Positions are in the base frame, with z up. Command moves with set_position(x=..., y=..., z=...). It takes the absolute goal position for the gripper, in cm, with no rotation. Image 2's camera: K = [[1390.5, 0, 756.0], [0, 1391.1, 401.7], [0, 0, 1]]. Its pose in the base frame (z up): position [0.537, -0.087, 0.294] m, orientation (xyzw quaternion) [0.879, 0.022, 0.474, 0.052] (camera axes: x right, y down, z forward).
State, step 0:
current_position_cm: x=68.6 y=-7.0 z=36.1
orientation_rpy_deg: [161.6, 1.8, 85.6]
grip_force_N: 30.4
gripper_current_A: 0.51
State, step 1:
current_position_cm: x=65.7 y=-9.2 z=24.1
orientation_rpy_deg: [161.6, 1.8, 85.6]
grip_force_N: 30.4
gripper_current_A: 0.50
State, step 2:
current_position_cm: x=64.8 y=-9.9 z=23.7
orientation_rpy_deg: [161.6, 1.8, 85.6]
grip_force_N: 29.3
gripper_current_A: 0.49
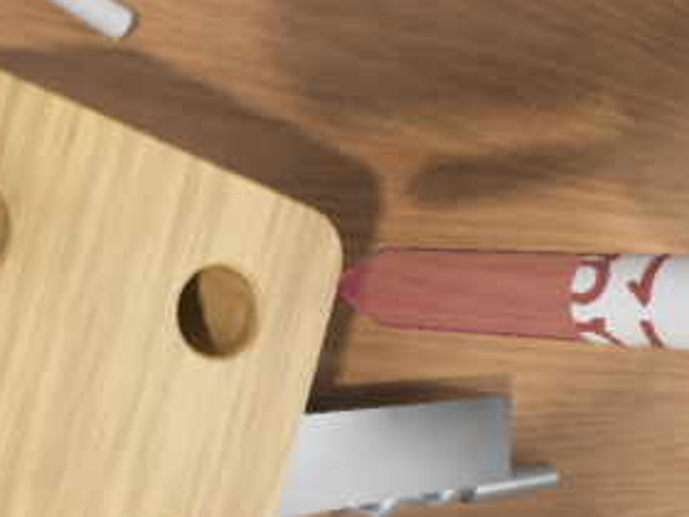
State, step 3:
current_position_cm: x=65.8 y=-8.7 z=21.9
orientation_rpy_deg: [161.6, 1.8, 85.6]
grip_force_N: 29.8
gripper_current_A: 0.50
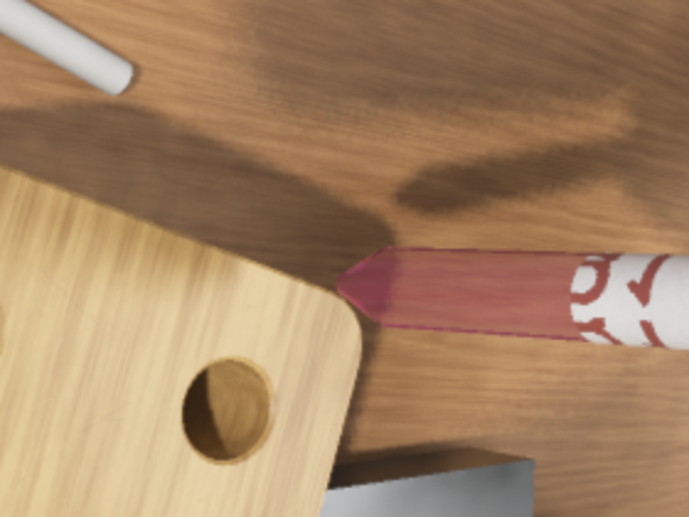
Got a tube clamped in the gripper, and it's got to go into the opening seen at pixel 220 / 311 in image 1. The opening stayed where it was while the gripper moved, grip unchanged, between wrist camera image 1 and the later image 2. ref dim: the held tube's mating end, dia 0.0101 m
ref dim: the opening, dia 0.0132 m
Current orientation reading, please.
[161.6, 1.8, 85.6]
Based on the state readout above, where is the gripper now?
x=65.8 y=-8.7 z=21.9
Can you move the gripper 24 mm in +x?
set_position(x=68.2, y=-8.7, z=21.9)
